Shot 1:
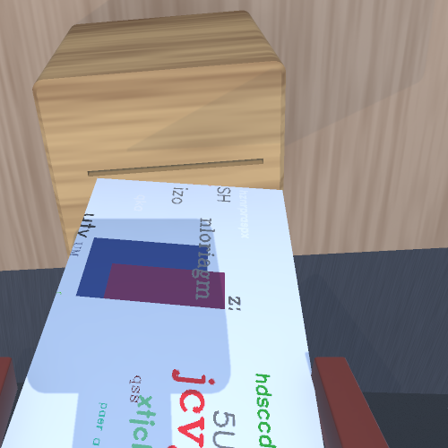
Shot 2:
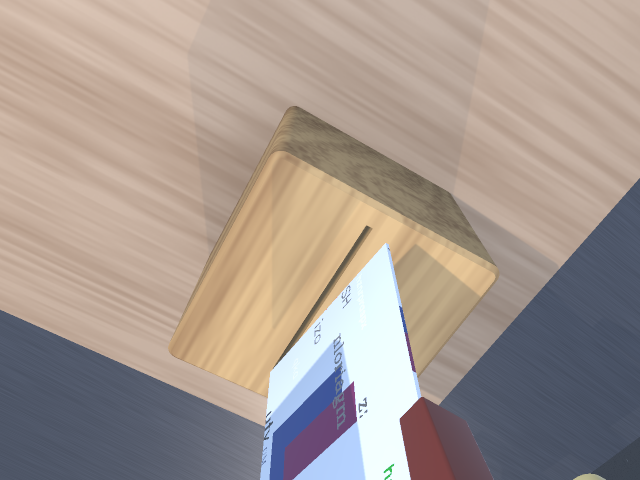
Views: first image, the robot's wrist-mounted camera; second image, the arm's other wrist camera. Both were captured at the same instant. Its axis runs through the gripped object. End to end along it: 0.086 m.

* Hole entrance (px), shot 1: [175, 167]
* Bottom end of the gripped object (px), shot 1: [188, 184]
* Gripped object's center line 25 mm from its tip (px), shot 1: [181, 249]
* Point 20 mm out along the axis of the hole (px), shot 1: [176, 206]
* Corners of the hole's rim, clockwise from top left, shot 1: [88, 171], [262, 158], [262, 163], [89, 176]
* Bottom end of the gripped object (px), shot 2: [324, 313]
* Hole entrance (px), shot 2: [319, 303]
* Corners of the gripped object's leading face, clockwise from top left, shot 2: [382, 246], [385, 247], [275, 370], [272, 368]
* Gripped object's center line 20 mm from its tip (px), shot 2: [325, 369]
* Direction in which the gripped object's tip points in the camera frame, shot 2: [-0.01, -0.54, 0.84]
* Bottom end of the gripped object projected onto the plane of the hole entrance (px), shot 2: [324, 293]
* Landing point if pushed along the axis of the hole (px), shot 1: [186, 165]

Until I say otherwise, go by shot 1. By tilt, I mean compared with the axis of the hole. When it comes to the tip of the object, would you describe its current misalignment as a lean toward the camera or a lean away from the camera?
Toward

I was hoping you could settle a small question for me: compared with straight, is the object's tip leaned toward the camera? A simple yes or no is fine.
Yes

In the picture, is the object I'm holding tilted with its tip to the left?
No

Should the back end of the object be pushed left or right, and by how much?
Right, 6°

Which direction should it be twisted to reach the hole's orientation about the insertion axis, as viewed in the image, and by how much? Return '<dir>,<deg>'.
counterclockwise,5

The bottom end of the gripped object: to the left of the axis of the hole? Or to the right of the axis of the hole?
Right

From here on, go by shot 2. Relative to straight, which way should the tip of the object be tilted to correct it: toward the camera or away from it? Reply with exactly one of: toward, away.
away

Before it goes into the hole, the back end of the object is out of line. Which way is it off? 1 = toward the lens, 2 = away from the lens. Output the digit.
2
